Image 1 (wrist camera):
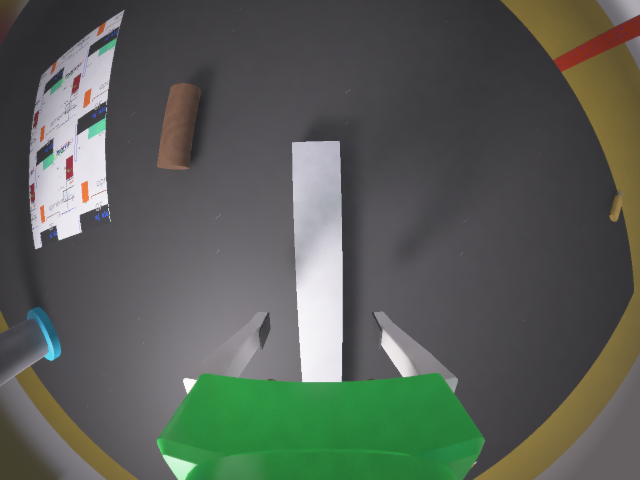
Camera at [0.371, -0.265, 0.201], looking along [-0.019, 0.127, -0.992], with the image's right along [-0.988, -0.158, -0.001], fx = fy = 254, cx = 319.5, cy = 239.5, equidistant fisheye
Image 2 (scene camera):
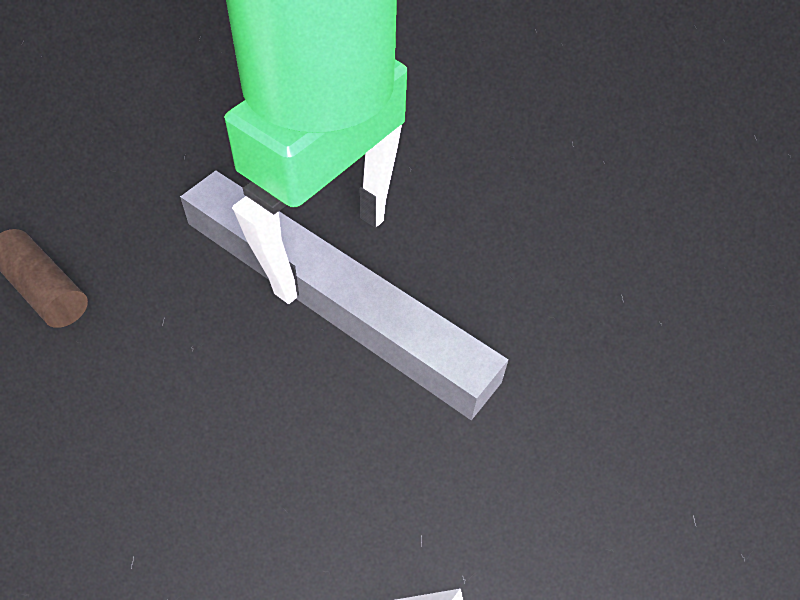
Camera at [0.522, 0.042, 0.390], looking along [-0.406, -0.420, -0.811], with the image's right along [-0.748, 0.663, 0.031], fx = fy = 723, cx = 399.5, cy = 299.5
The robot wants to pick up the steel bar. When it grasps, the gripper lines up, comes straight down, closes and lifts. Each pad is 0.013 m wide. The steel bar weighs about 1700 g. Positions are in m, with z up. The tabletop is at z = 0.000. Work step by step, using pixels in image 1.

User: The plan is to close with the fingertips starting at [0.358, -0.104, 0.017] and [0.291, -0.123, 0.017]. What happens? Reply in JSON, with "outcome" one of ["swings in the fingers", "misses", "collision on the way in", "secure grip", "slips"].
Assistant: Open fingertips: [306, 389] and [381, 380]
Their height above the table: 0.017 m
Way in: a finger hits the steel bar at [305, 401].
Answer: {"outcome": "collision on the way in"}
